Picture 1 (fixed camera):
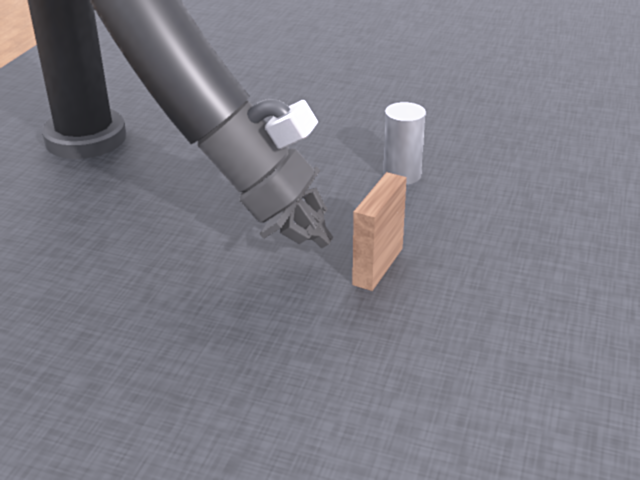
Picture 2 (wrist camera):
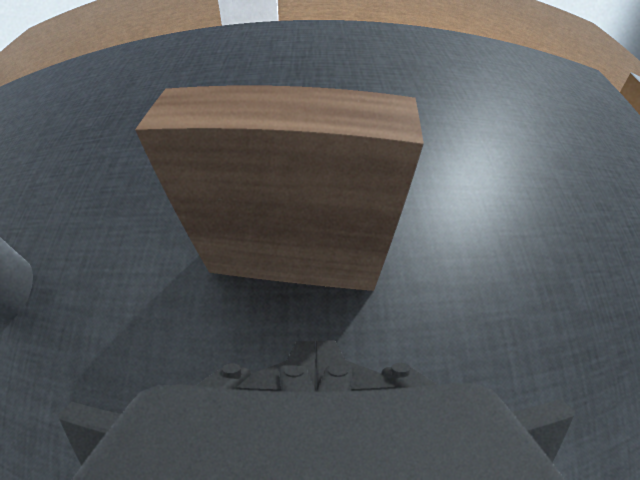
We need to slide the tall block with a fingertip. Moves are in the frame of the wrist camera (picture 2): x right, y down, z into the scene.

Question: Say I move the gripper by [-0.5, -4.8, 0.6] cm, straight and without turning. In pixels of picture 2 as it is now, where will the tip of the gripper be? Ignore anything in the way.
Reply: [301, 196]

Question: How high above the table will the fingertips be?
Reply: 4.4 cm

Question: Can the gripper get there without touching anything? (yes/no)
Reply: no
